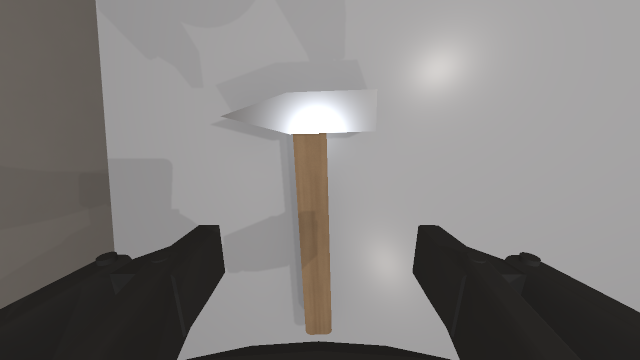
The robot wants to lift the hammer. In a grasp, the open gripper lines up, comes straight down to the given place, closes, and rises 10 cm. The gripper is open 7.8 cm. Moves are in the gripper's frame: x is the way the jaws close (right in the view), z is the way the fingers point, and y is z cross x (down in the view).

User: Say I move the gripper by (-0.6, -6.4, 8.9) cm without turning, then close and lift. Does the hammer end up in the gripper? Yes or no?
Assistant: No

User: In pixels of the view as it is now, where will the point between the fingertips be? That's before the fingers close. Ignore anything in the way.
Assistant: (311, 98)

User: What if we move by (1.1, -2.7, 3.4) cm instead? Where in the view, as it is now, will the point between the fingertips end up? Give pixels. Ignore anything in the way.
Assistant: (339, 165)

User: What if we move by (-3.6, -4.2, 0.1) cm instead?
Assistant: (218, 144)

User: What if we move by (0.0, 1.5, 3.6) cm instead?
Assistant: (318, 237)

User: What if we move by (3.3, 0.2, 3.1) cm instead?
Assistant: (379, 219)

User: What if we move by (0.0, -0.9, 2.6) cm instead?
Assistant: (319, 205)

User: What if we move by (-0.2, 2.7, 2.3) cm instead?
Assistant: (315, 270)

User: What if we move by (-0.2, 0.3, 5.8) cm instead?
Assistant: (316, 204)

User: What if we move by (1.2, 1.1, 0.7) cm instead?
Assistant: (345, 263)
